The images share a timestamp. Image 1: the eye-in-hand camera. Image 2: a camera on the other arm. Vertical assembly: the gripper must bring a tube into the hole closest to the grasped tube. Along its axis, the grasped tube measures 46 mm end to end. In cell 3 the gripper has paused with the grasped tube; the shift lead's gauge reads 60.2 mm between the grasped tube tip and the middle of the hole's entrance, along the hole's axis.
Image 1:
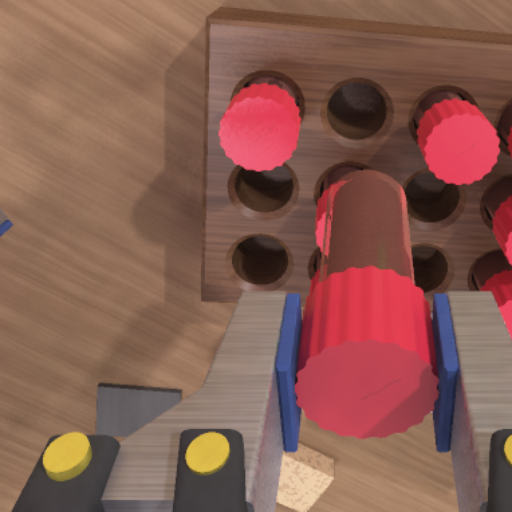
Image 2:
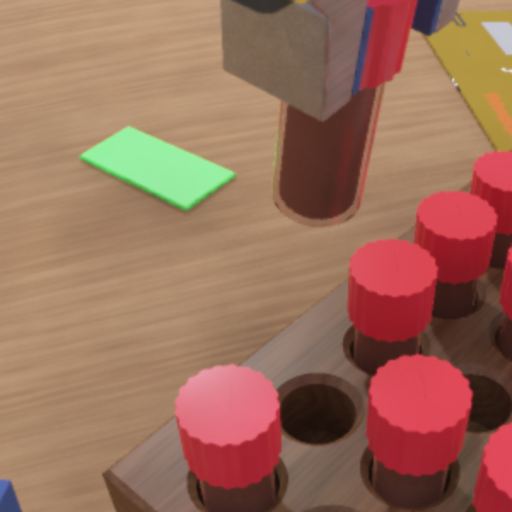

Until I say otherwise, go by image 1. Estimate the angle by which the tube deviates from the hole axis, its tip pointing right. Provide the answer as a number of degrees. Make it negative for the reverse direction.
+4.9

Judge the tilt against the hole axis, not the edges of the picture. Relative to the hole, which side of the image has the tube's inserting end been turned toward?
Right

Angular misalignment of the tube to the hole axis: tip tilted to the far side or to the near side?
Near side

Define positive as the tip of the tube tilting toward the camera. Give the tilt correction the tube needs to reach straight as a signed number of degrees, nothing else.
-8.8

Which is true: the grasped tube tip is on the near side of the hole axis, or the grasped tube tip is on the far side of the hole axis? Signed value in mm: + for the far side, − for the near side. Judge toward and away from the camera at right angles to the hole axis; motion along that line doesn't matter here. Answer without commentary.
+0.2

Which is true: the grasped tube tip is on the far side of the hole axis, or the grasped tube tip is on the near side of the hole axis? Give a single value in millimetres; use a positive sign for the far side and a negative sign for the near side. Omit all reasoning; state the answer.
+0.2
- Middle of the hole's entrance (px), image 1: (357, 113)
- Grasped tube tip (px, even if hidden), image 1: (366, 200)
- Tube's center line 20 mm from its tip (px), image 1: (366, 265)
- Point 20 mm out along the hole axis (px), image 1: (360, 135)
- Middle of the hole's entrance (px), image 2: (317, 408)
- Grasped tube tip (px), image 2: (316, 198)
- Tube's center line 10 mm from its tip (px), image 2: (322, 156)
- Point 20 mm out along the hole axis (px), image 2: (316, 348)
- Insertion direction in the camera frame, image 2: [-0.07, 0.75, 0.66]
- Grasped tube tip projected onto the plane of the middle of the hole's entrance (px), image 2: (315, 411)
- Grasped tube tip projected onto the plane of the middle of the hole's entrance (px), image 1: (354, 114)

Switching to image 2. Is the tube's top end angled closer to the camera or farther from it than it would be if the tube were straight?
It's angled closer to the camera.

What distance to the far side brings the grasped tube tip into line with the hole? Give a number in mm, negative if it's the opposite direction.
+1.0
